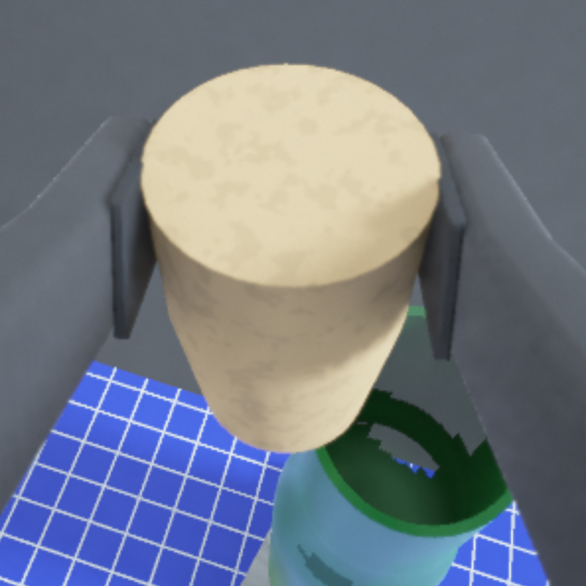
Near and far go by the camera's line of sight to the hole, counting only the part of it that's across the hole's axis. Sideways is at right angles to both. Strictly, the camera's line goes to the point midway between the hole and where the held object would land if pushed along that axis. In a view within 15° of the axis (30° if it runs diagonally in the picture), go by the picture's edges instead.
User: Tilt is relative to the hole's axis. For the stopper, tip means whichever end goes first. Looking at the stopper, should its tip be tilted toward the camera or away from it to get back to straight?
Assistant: away
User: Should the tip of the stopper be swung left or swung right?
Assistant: It should be swung left.
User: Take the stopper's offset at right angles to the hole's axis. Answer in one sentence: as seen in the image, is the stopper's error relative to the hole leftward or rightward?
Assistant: Its error is leftward.
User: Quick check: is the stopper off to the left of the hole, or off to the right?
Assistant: It's off to the left.
